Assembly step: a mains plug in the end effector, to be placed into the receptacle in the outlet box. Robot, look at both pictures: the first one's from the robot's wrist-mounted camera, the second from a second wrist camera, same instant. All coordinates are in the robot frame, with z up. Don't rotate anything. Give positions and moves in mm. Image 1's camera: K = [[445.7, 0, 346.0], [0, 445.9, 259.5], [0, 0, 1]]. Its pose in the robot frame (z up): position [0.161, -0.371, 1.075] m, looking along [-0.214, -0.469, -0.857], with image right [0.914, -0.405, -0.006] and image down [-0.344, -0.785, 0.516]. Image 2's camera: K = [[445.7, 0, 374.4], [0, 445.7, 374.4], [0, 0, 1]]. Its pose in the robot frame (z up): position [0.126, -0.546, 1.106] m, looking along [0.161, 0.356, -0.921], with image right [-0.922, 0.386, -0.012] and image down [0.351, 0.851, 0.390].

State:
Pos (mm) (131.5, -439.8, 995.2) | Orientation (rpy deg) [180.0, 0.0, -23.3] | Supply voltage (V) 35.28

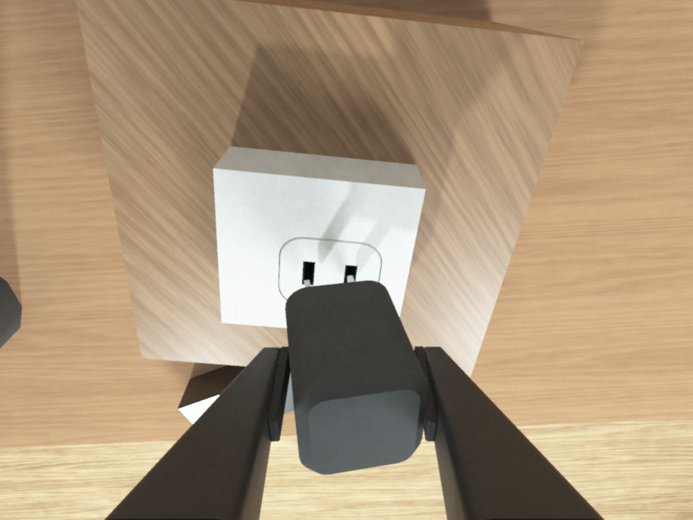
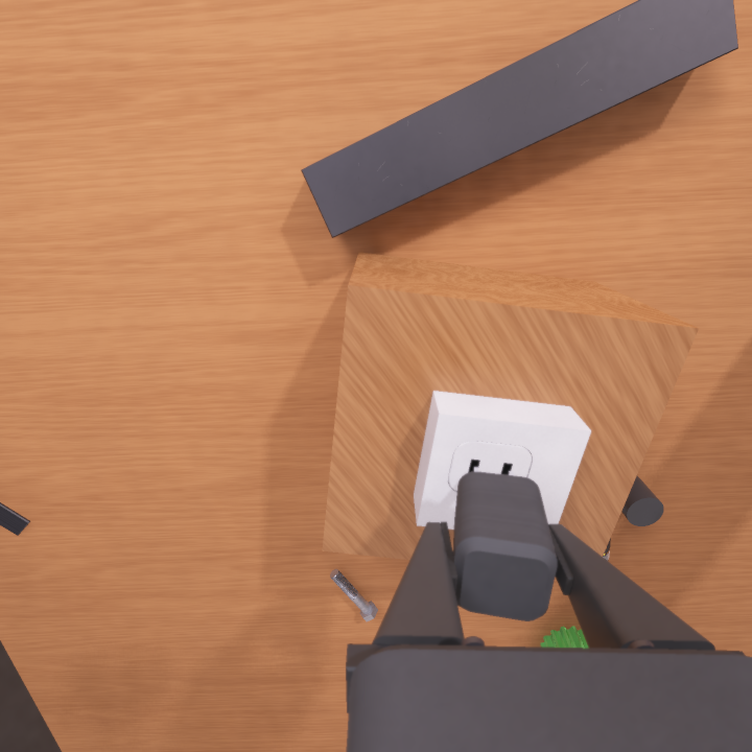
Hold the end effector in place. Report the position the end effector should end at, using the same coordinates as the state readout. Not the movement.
(131.5, -439.8, 995.2)
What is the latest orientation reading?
[180.0, 0.0, -23.3]
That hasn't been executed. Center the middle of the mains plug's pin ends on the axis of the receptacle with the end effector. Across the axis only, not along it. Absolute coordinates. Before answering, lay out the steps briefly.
Now at (131.5, -439.8, 995.2)
Move by (0.3, 0.7, 0.0)
x: 131.5 + 0.3 = 131.8
y: -439.8 + 0.7 = -439.1
z: 995.2 + 0.0 = 995.2
=> (131.8, -439.1, 995.2)
